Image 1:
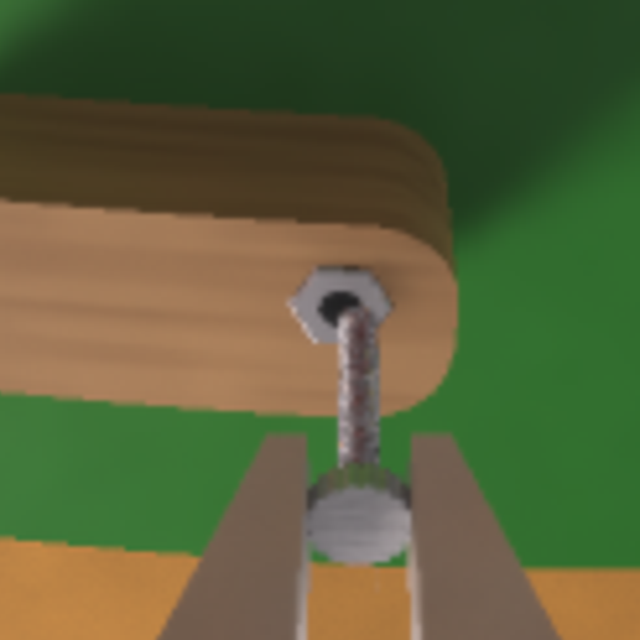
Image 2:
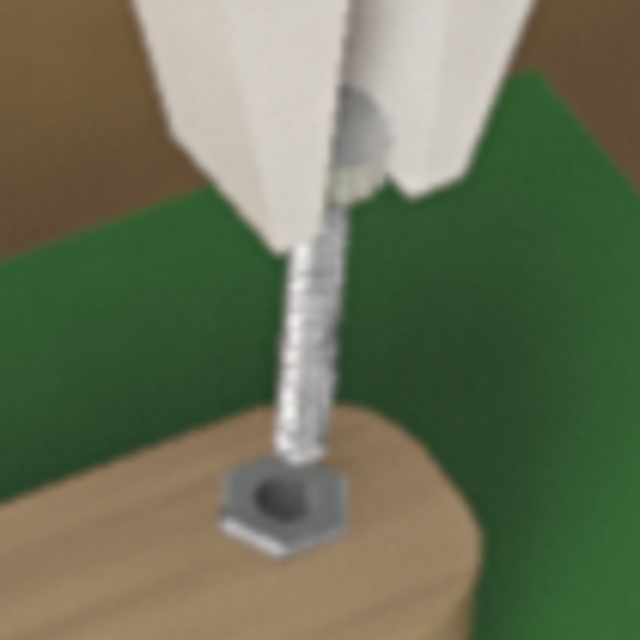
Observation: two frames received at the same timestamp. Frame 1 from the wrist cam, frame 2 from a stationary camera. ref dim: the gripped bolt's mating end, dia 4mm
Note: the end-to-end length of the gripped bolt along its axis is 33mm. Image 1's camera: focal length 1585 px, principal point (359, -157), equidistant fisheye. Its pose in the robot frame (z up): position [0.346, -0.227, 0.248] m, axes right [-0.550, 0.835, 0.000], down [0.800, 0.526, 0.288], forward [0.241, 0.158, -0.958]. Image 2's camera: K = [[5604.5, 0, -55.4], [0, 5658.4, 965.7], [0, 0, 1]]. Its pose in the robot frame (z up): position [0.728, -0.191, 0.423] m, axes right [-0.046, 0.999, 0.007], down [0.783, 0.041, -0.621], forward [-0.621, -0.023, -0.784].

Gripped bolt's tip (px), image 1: (359, 319)
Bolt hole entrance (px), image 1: (341, 309)
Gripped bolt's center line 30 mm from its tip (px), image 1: (359, 502)
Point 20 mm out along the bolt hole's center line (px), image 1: (339, 421)
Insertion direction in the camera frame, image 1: [0.00, -0.29, 0.96]
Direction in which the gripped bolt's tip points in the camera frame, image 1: [0.00, -0.29, 0.96]
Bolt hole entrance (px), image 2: (285, 498)
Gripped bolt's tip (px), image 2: (301, 446)
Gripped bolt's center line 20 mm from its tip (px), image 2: (316, 259)
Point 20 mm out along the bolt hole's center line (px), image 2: (299, 314)
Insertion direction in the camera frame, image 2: [-0.01, 0.62, 0.78]
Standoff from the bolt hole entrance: 3.8 mm
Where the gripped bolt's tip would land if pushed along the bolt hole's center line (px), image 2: (298, 479)
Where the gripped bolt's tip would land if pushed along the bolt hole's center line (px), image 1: (359, 300)
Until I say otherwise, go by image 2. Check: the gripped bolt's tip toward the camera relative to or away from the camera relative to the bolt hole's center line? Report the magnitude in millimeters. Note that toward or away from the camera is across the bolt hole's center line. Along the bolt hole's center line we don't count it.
Away, 2.1 mm
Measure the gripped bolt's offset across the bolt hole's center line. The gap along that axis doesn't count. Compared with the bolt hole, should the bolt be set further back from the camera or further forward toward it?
Further forward
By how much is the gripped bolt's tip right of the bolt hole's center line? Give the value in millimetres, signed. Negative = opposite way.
0.9
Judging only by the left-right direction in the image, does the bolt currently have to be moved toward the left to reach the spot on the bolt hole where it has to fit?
Yes
